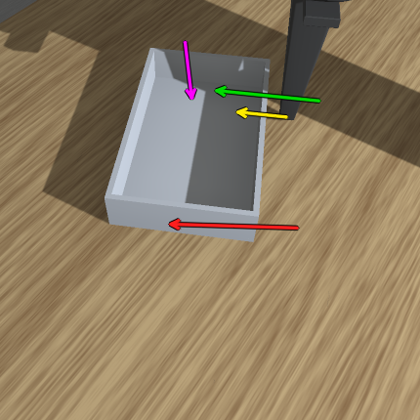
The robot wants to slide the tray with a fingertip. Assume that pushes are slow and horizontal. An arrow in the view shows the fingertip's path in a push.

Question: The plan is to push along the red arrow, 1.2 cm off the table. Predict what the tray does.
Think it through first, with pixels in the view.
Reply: The push goes from (297, 227) to (170, 224).
In the view, it goes mostly left.
The center of mass is at (196, 139).
The push's line passes below the center of mass.
Pushing left, below the center of mass, turns it clockwise.
Answer: It slides, and turns clockwise by about 30° (seen from above).
